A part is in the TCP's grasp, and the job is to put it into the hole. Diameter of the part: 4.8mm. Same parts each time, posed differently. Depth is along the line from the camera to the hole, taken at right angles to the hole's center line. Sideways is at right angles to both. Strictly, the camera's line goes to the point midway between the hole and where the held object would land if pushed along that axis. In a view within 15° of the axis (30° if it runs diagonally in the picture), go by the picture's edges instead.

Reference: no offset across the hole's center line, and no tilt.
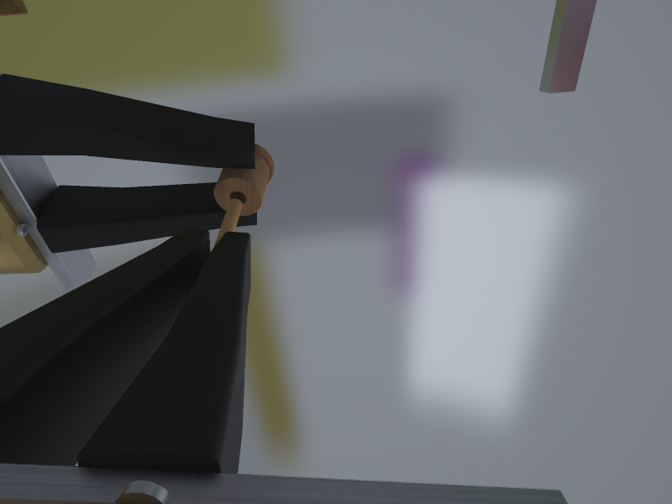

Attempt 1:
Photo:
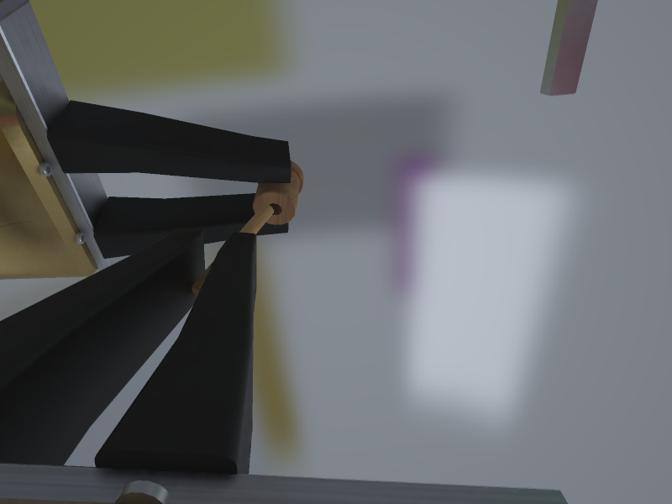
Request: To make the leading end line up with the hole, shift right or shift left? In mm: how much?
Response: right, 2.2 mm
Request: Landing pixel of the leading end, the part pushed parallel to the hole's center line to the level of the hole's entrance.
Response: (273, 186)

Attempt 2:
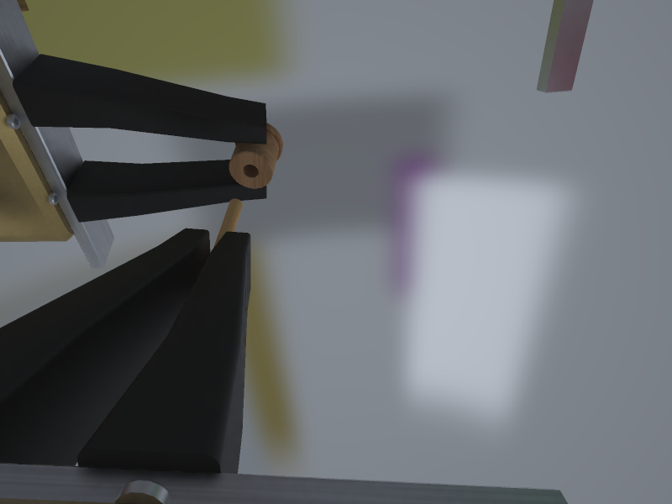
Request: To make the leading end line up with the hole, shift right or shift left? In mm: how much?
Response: right, 1.5 mm
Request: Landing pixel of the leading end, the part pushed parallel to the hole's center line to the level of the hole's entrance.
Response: (247, 170)

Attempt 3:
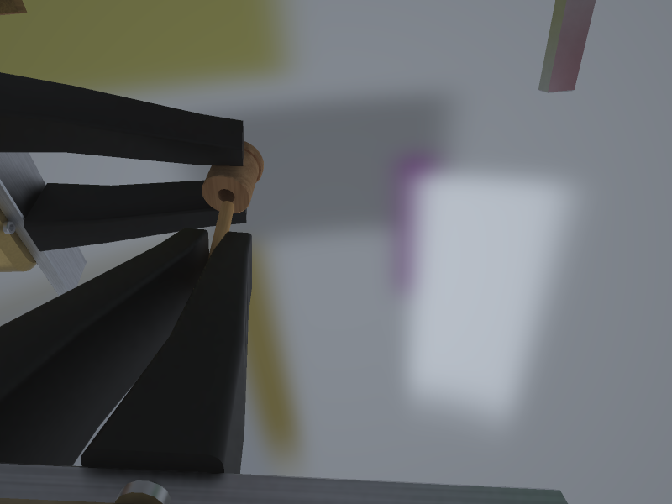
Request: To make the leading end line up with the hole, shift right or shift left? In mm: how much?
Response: left, 1.7 mm
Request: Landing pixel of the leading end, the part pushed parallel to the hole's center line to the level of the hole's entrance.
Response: (229, 200)

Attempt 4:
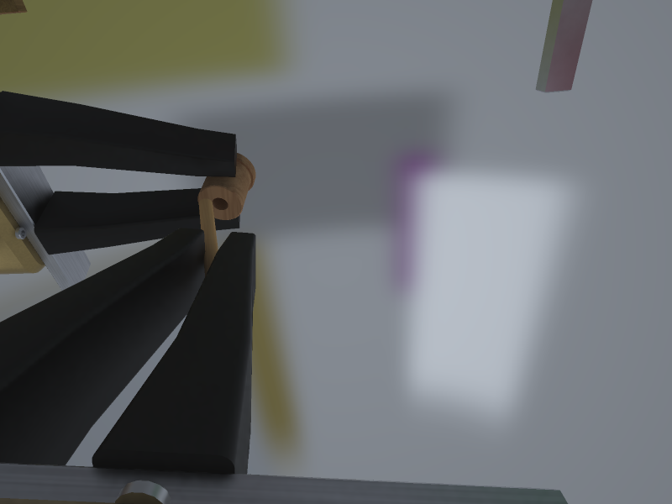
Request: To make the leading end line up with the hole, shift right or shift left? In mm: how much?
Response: right, 5.2 mm
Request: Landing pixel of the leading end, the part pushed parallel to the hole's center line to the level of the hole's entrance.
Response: (213, 184)

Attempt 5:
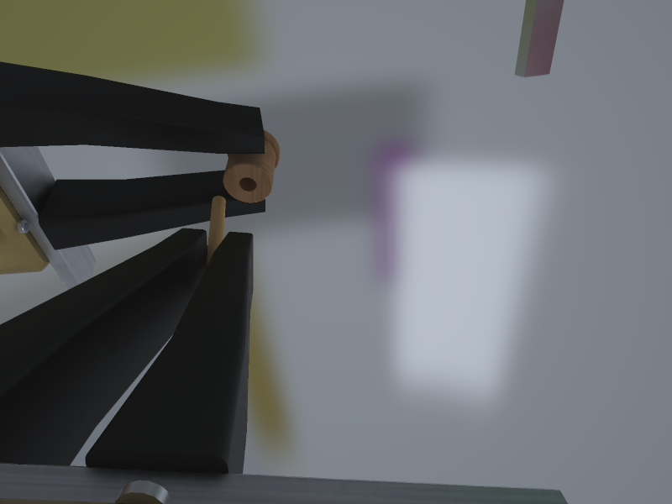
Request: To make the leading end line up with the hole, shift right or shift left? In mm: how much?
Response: right, 8.8 mm
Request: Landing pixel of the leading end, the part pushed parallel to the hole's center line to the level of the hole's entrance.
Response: (221, 192)

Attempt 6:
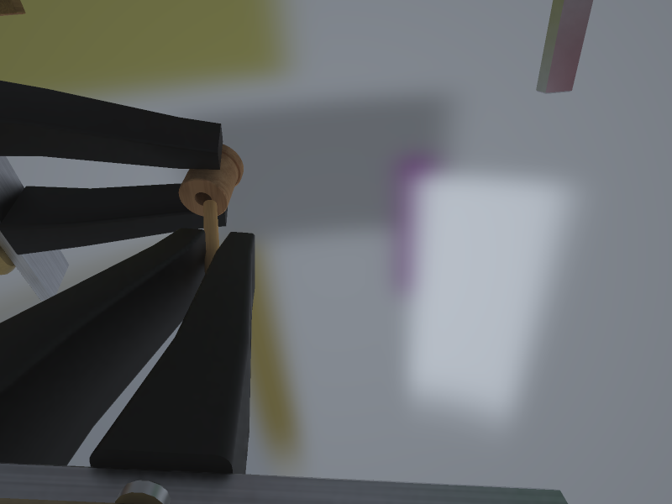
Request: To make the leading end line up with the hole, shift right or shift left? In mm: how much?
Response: left, 2.9 mm
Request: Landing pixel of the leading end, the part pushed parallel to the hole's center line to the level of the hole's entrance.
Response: (211, 200)

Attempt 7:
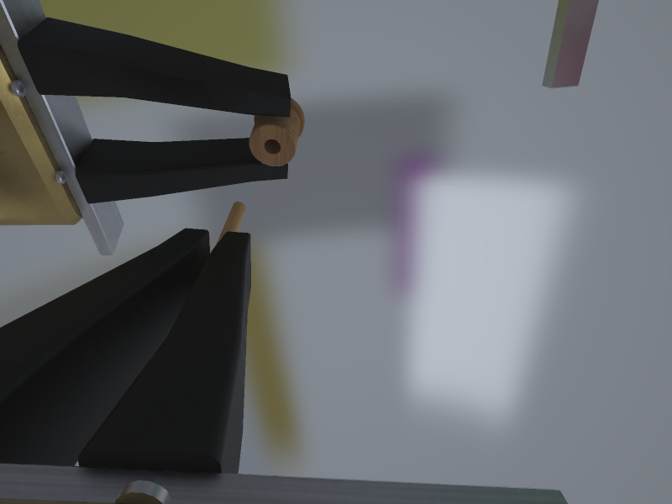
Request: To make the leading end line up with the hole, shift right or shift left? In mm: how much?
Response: right, 5.5 mm
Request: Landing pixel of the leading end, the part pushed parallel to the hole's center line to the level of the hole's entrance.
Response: (249, 176)
